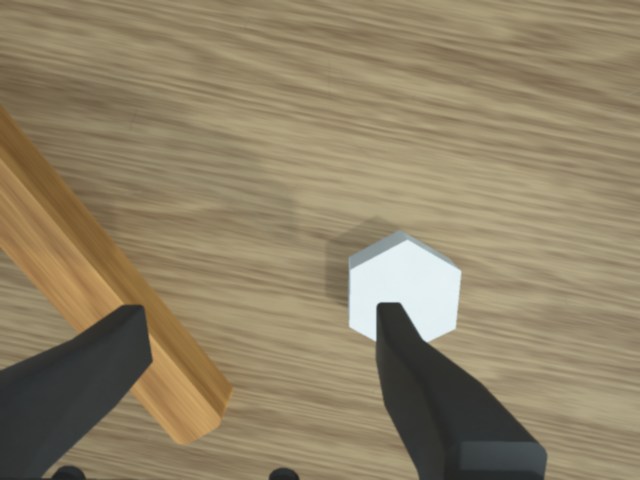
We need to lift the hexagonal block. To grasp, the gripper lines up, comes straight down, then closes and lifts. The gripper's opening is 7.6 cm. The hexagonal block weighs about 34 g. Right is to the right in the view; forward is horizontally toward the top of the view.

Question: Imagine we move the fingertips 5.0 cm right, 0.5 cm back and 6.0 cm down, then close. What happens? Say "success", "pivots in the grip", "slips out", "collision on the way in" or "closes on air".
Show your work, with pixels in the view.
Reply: Open fingertips: (308, 285) and (465, 283)
Their height above the table: 0.5 cm
Way in: clear.
The fingers overlap it by 1.4 cm from their tips.
Width at the pads: 4.8 cm
Once gripped, the pads press on it head-on.
Weight: about 34 g
Center of mass: (400, 291), 0.2 cm horizontally from the middle of where it's gripped
The pads can hold that.
Answer: success

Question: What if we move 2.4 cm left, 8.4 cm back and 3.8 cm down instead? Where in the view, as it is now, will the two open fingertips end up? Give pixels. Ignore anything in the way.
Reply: (157, 448) and (311, 449)

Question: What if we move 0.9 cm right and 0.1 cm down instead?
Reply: (177, 334) and (404, 332)
